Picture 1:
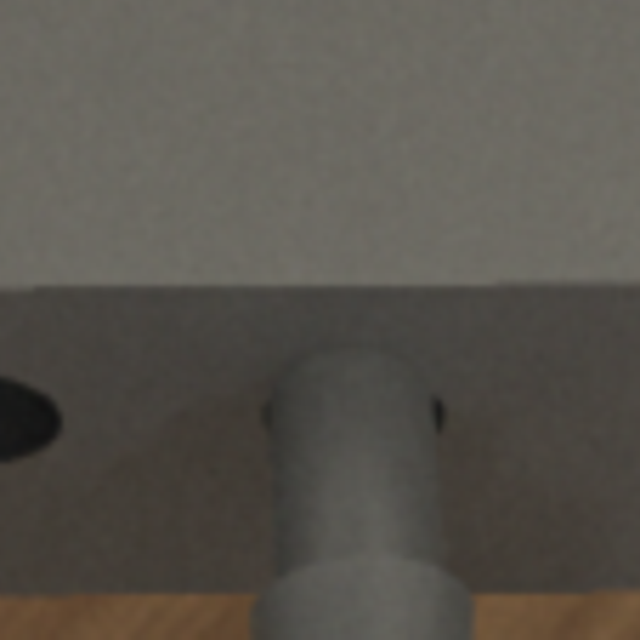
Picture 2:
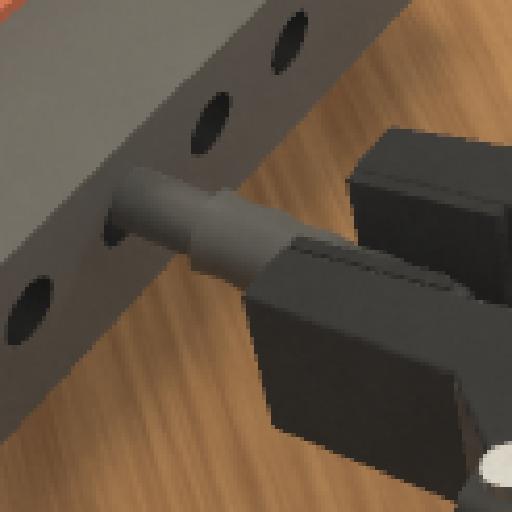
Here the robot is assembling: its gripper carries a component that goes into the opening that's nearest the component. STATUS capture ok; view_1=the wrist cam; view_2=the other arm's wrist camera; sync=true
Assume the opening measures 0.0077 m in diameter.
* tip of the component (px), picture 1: [350, 391]
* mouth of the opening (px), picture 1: [354, 417]
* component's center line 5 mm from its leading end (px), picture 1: [356, 504]
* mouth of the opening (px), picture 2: [124, 213]
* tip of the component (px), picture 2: [127, 196]
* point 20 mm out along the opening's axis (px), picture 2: [291, 299]
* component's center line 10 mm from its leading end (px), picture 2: [213, 231]
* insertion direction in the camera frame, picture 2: [-0.84, -0.42, 0.33]
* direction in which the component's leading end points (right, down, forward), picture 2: [-0.87, -0.35, 0.34]
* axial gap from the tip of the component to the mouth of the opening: 0.4 mm
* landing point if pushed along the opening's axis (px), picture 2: [124, 194]
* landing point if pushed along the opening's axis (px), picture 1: [350, 382]

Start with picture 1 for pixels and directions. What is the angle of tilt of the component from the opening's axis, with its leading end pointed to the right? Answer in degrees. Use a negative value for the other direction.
-3.2

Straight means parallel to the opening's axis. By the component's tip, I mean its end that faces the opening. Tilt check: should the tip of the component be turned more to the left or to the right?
right

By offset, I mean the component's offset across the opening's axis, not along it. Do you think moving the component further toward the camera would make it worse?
Yes

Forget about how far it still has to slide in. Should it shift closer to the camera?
No
